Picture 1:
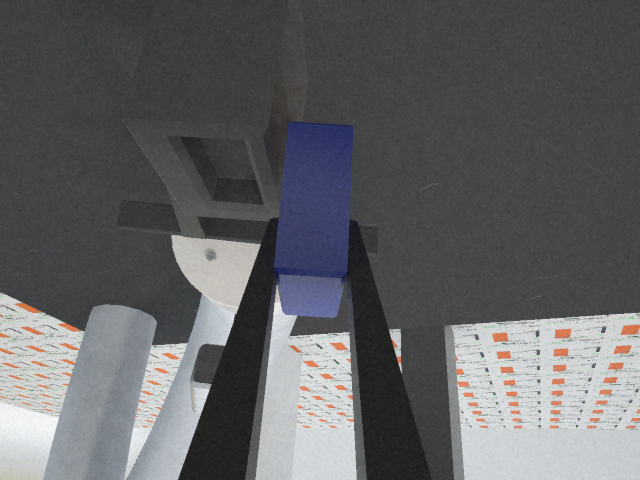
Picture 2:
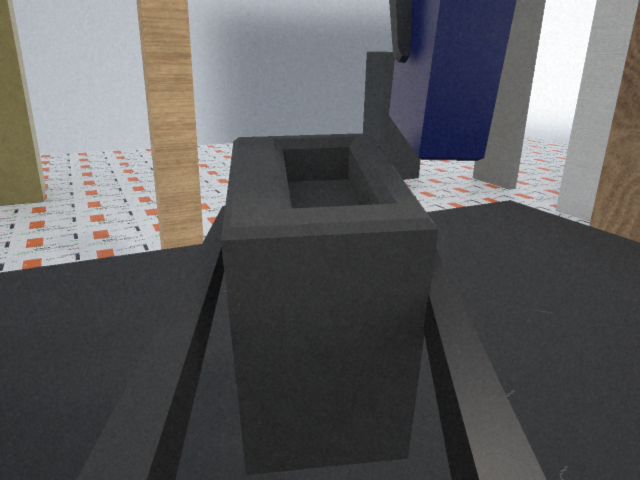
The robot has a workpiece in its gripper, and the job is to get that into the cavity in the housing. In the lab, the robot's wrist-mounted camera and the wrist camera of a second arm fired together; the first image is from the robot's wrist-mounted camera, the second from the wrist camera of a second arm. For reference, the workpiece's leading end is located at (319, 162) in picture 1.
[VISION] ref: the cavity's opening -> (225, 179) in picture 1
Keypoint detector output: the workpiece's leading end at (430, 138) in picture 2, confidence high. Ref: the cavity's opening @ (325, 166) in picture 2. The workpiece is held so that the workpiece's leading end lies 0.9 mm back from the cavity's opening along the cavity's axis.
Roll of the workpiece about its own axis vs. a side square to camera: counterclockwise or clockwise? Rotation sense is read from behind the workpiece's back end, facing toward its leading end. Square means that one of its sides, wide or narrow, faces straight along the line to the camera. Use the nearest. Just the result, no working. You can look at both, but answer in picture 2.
Counterclockwise

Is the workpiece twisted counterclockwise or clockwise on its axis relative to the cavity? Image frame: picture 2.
Clockwise

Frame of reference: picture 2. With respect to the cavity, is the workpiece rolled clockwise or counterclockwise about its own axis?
Clockwise

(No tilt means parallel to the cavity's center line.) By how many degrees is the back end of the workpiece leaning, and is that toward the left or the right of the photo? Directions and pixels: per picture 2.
2°, toward the right.

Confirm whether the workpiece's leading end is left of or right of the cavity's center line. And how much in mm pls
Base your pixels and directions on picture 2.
Right, 22.6 mm

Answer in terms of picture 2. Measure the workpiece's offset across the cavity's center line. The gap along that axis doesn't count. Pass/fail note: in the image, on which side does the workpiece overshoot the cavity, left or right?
Right

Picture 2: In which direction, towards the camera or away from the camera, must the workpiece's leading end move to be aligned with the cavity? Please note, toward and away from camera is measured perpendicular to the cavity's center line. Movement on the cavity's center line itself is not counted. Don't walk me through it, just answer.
Towards

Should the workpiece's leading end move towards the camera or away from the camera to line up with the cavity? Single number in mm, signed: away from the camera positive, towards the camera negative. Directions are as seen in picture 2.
-19.9
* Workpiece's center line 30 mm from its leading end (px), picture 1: (311, 278)
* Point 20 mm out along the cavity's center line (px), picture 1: (212, 246)
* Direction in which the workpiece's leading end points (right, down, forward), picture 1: [0.06, -0.92, 0.38]
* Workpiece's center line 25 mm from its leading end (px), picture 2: (447, 23)
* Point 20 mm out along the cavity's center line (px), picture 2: (326, 65)
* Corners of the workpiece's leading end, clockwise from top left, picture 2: (393, 120), (437, 121), (476, 161), (421, 160)
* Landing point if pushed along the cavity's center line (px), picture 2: (429, 141)
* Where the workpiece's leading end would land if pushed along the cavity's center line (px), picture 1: (319, 159)
